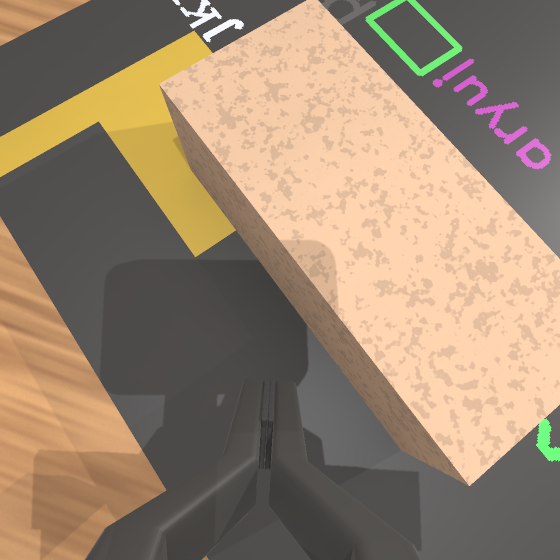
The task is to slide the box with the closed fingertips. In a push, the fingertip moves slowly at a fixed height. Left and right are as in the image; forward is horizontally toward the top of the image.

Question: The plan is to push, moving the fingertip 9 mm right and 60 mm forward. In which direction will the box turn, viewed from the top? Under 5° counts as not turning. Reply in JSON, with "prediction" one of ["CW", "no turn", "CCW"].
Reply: {"prediction": "CW"}

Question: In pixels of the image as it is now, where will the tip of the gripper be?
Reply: (295, 213)

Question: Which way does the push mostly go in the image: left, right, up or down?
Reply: up

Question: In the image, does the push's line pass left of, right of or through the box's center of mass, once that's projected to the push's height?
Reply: Left of it

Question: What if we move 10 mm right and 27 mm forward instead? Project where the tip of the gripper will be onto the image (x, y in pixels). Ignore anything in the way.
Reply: (302, 311)

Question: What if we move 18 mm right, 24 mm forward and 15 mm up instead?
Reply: (334, 314)
